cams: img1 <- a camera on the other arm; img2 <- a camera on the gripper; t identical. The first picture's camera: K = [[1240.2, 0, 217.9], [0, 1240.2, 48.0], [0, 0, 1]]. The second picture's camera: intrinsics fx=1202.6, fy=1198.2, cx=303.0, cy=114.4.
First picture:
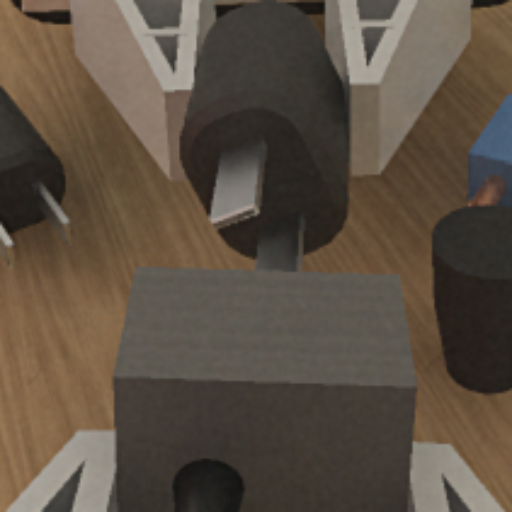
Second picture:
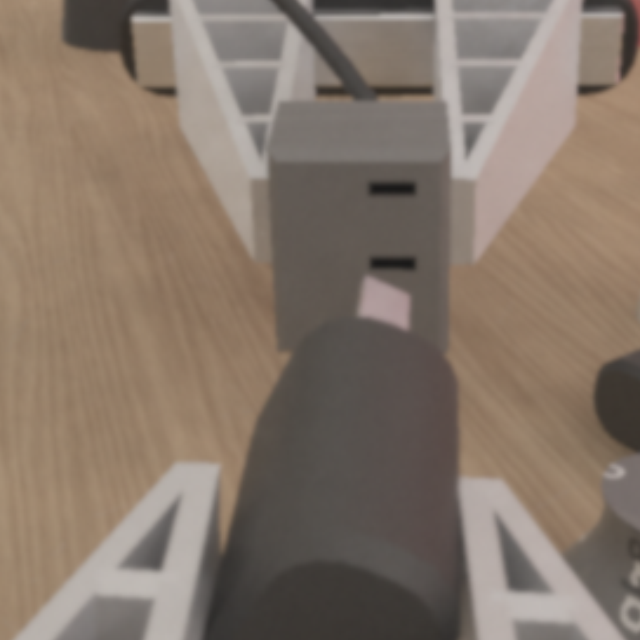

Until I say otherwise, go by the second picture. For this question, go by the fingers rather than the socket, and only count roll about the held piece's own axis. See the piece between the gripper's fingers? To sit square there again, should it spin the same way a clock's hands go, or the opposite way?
It should spin the opposite way to a clock's hands, by 23°.
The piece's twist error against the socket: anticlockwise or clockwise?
The twist error is clockwise.
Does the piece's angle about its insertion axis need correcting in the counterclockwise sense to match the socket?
Yes.
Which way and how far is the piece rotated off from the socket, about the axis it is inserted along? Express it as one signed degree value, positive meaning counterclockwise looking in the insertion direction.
-26°
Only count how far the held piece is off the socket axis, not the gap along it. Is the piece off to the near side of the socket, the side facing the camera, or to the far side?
far
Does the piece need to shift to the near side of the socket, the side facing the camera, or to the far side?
near
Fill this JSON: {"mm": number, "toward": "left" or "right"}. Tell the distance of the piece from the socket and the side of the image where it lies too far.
{"mm": 3, "toward": "left"}
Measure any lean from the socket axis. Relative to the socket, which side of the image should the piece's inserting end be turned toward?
Left
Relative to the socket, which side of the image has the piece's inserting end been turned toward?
Right
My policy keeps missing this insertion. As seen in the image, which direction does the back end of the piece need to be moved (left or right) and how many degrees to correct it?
Right, 2 degrees
